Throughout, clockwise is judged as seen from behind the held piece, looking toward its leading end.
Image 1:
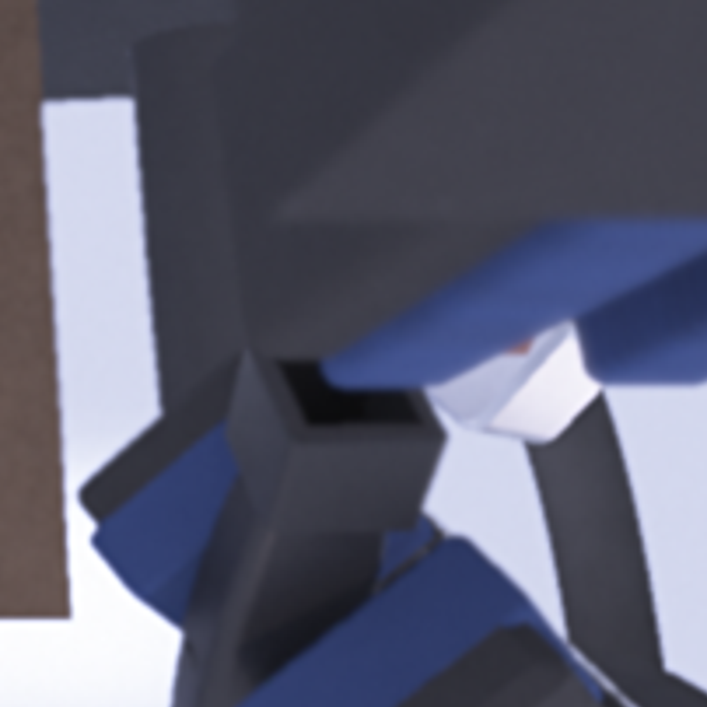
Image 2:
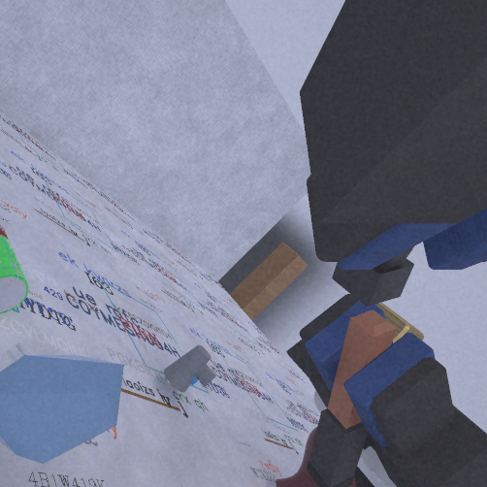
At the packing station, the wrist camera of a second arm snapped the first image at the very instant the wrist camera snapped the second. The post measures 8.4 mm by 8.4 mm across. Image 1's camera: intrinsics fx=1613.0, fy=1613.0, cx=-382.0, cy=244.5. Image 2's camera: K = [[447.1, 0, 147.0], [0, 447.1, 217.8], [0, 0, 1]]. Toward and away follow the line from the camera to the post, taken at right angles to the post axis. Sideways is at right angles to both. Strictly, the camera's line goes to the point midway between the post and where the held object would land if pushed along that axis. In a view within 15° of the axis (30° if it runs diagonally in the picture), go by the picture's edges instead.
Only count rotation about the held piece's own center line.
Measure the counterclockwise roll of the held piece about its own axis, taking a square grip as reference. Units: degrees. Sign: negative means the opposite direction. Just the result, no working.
23.2

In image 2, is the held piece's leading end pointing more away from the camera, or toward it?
away

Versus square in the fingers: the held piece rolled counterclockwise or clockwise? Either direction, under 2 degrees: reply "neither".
counterclockwise
